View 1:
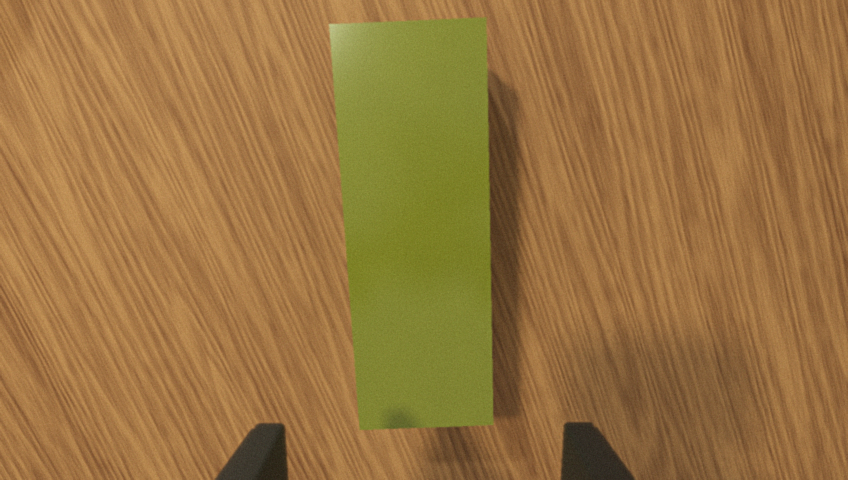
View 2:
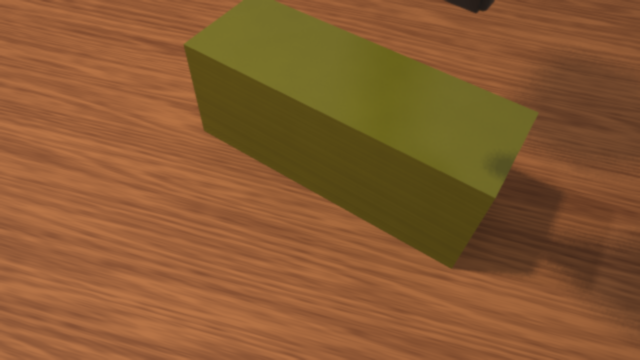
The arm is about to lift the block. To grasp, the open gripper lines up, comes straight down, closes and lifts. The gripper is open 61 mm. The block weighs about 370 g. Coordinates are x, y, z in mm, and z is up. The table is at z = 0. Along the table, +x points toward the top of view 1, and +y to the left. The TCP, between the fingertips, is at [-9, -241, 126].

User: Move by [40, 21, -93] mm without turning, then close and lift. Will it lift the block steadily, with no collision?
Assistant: No
